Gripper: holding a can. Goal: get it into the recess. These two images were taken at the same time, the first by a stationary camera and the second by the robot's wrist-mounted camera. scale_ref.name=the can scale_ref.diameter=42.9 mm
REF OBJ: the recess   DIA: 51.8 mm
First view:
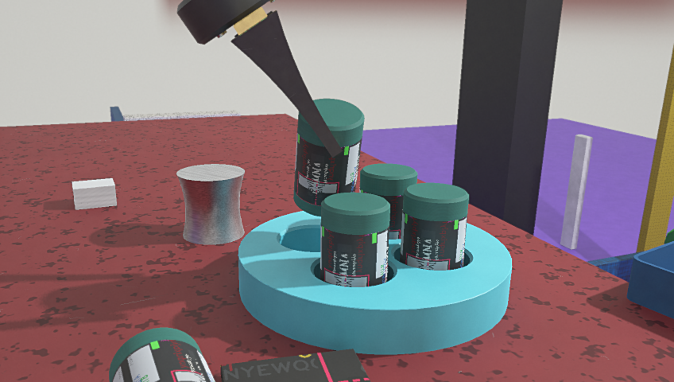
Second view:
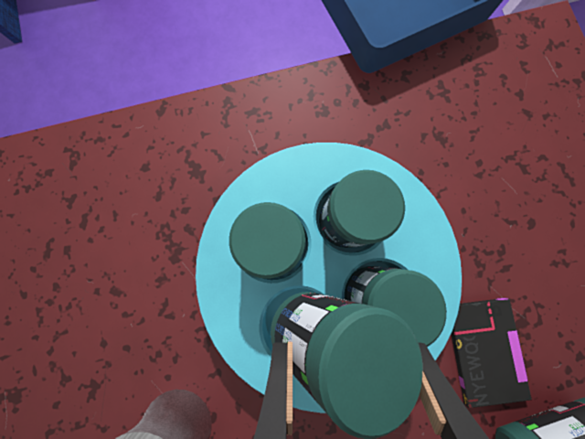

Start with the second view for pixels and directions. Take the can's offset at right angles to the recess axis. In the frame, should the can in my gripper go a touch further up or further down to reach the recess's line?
down
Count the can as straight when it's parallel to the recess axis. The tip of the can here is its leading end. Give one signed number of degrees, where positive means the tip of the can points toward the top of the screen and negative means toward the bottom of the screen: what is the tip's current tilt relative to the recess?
-2
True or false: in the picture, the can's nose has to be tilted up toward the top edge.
True
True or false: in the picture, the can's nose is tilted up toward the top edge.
False
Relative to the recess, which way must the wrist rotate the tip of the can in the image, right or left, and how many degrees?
Right, 18 degrees
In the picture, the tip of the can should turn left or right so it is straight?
right
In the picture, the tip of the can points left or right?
left
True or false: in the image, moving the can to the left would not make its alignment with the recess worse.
True
